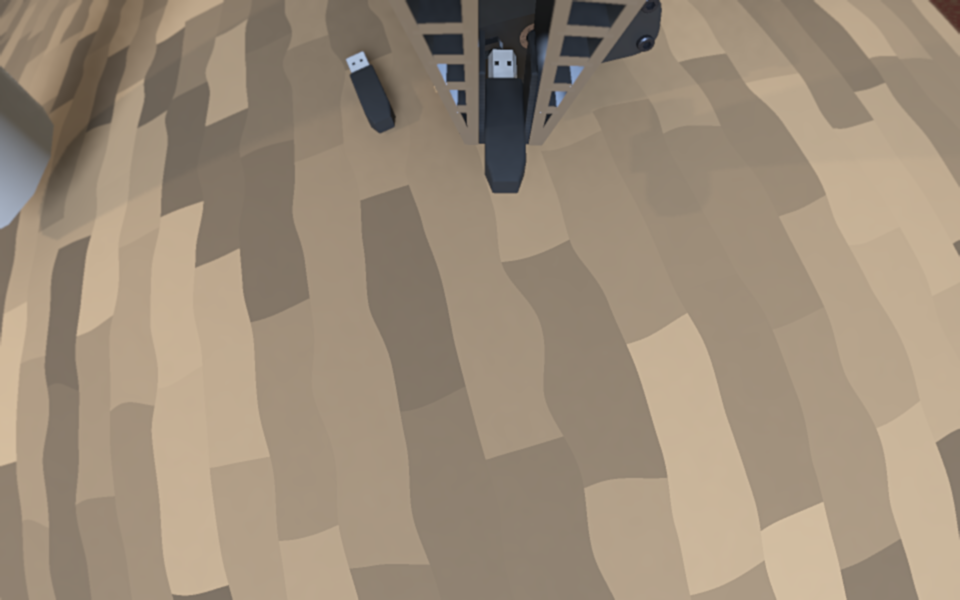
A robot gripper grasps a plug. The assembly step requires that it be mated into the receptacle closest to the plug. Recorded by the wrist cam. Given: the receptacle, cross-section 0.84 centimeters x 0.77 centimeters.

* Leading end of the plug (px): (502, 57)
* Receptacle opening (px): (489, 48)
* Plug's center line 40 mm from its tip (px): (505, 171)
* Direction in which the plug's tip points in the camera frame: [0.00, -0.96, 0.29]
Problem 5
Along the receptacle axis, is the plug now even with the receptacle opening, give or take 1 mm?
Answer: No
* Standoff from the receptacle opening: 6.4 mm
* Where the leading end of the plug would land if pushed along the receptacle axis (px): (496, 44)
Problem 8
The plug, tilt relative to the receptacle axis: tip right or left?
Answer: Right
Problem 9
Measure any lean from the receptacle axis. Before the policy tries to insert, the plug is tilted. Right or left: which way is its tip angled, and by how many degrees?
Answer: Right, 17 degrees
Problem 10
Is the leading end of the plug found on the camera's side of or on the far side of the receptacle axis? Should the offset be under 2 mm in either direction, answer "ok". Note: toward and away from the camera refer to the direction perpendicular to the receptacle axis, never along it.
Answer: ok
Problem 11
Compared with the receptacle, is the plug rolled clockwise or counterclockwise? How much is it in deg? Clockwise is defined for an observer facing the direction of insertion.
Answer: Clockwise, 8°
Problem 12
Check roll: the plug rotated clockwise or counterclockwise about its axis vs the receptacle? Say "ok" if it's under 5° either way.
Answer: Clockwise
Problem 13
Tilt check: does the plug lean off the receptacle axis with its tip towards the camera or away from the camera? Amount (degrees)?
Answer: Towards, 3°
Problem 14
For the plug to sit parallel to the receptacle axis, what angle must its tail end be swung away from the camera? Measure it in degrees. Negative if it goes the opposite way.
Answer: -3
